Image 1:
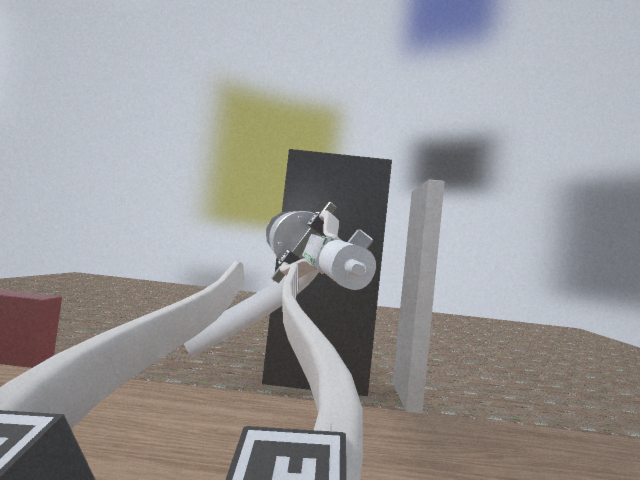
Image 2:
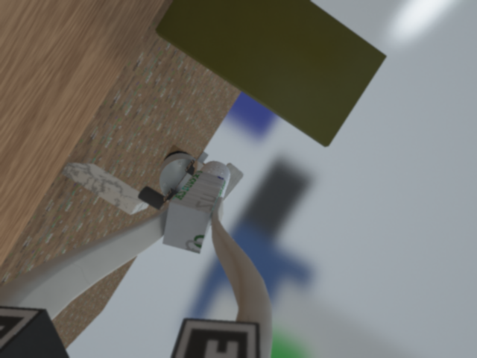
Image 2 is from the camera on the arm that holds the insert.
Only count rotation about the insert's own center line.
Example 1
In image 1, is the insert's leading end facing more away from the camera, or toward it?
Toward

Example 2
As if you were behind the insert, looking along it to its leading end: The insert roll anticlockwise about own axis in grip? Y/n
No

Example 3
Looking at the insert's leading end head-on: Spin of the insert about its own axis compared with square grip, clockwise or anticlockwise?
Anticlockwise

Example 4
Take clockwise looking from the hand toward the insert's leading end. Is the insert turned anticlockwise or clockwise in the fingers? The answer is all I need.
Clockwise
